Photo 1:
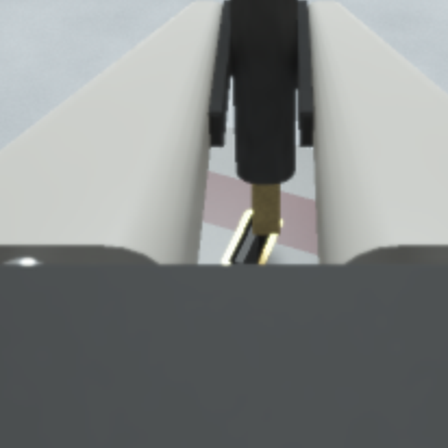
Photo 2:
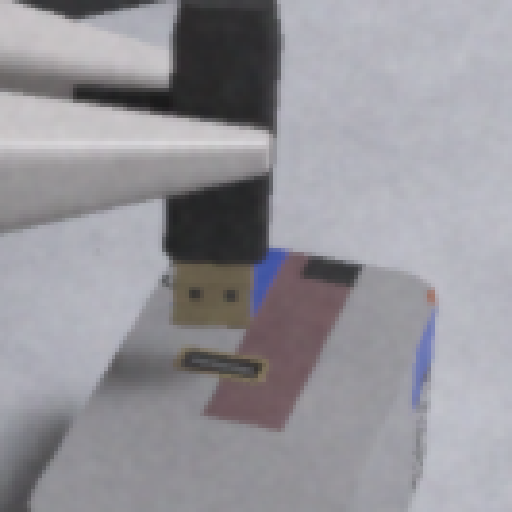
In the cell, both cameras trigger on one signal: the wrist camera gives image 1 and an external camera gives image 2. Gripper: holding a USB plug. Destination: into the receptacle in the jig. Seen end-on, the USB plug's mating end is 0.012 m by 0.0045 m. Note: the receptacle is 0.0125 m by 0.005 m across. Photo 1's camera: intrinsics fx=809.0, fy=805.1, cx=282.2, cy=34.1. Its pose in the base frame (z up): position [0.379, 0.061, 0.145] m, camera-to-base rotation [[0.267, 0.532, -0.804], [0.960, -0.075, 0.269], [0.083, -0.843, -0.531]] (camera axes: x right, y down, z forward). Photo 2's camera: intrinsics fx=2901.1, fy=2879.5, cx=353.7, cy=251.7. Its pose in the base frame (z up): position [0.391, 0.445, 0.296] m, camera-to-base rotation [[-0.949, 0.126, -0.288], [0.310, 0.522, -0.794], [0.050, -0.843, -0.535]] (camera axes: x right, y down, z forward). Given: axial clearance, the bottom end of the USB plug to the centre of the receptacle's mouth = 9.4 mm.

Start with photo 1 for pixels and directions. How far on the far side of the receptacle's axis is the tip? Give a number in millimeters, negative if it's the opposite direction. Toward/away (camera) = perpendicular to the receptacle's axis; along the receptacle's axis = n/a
-1.7
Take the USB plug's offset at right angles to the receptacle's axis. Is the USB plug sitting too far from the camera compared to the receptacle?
No
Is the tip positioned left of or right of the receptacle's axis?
Right
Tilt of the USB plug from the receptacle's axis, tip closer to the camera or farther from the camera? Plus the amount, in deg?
Closer, 1°
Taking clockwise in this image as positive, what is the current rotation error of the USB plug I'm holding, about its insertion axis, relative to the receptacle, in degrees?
-17°
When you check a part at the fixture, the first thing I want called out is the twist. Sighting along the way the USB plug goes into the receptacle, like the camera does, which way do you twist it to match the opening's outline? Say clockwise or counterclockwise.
clockwise
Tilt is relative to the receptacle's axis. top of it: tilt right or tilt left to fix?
right
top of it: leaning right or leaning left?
left
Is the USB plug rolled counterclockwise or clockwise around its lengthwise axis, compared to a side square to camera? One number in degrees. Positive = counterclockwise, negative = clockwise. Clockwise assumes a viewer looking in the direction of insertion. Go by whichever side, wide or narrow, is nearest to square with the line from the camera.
-1
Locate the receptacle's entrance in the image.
(253, 241)
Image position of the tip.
(267, 209)
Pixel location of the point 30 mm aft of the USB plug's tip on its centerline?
(265, 57)
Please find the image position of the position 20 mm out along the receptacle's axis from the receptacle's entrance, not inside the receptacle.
(261, 153)
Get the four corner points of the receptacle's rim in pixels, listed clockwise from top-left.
(251, 213), (277, 220), (255, 271), (227, 262)
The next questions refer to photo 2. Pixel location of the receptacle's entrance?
(221, 364)
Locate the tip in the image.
(211, 320)
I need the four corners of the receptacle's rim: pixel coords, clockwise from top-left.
(187, 348), (264, 363), (255, 380), (177, 365)
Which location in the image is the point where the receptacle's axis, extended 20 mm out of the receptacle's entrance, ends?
(224, 256)
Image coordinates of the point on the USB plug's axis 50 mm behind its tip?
(228, 20)
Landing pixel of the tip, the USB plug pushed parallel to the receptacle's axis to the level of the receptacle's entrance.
(209, 370)
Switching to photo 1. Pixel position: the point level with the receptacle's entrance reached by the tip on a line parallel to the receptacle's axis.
(263, 249)
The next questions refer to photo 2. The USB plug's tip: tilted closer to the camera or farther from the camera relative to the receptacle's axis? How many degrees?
Closer, 5°
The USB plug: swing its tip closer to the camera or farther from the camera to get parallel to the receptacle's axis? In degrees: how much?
Farther, 5°
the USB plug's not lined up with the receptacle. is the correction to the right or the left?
to the right
